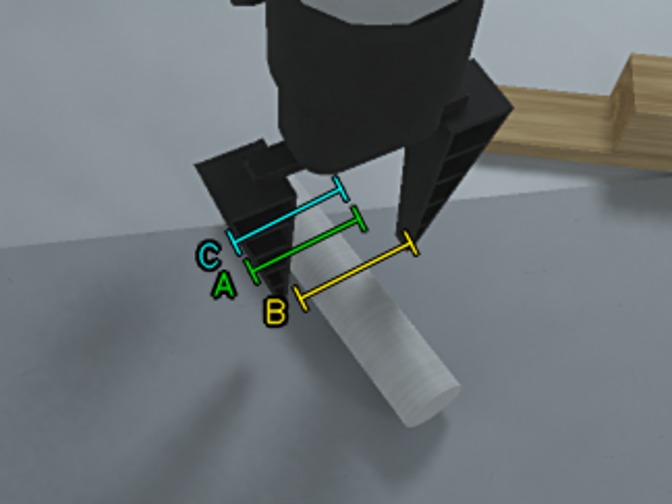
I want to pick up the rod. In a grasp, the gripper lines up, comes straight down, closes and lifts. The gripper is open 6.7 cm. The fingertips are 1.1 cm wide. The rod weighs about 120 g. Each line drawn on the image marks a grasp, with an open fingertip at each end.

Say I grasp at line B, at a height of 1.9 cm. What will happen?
It's held firmly, and lifts cleanly.
